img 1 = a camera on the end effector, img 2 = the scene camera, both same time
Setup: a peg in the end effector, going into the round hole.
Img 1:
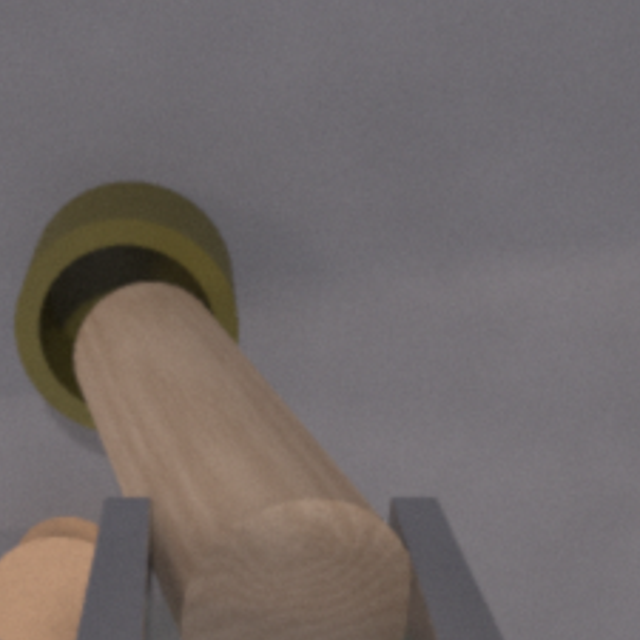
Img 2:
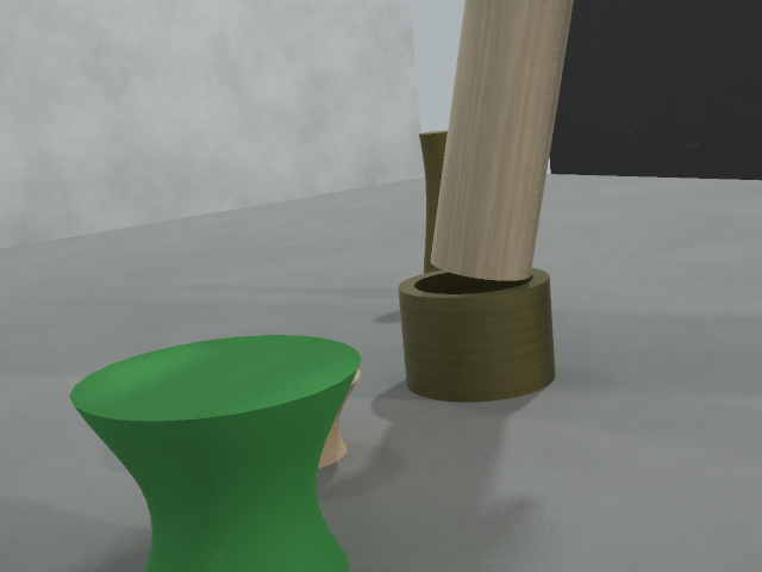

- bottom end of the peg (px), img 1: (148,356)
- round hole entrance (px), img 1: (126,332)
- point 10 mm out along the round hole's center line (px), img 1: (124,352)
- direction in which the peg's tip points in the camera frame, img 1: [-0.20, -0.43, 0.88]
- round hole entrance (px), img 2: (473,280)
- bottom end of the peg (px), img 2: (480,267)
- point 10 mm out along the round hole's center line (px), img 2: (470,244)
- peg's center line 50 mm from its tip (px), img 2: (507,80)
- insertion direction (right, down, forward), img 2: [0.09, 0.98, 0.20]
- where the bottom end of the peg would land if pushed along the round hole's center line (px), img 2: (481,283)
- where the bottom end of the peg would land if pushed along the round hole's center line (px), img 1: (148,348)

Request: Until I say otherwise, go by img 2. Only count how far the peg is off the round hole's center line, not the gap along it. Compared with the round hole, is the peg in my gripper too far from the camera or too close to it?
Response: It's too close to the camera.

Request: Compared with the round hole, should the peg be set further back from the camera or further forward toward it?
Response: Further back

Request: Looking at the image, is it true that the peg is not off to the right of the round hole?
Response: No

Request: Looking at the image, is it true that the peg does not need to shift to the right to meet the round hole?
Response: Yes
